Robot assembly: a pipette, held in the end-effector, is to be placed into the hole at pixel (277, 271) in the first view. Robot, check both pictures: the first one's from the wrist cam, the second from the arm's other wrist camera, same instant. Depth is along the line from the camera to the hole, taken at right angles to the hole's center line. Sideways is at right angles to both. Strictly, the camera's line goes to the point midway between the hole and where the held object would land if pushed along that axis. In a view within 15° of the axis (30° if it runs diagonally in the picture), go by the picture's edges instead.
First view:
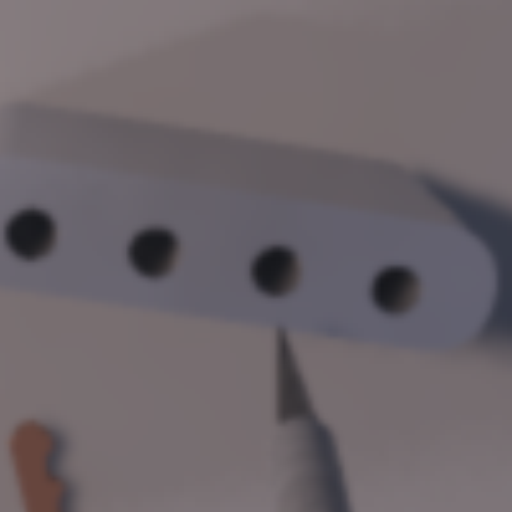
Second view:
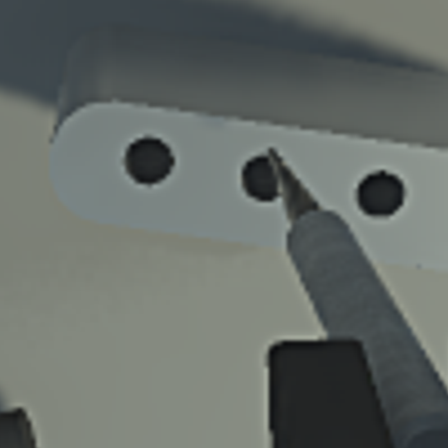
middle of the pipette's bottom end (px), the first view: (280, 329)
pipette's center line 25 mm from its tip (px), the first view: (291, 386)
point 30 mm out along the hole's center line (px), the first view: (302, 323)
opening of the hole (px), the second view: (265, 178)
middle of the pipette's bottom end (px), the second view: (271, 150)
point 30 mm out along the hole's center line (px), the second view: (279, 240)
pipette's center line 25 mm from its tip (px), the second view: (293, 193)
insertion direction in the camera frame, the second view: [-0.05, -0.31, 0.95]
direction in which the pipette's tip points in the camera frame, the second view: [-0.10, -0.27, 0.96]
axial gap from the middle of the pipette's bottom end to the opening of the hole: 8.1 mm
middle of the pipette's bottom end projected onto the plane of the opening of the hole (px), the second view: (267, 136)
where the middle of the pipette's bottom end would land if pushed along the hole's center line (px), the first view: (274, 315)

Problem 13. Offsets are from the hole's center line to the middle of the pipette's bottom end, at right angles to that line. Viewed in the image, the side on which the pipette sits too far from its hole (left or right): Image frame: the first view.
Left

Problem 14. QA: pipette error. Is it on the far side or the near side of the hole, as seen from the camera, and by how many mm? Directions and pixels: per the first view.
Far side, 6.3 mm

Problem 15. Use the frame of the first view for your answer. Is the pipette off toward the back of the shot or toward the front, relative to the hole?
Toward the back

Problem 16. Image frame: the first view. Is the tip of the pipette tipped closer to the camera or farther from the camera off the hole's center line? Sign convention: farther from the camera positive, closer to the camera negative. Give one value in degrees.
-1

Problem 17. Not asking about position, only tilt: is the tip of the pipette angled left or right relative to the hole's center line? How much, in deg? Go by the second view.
4° left
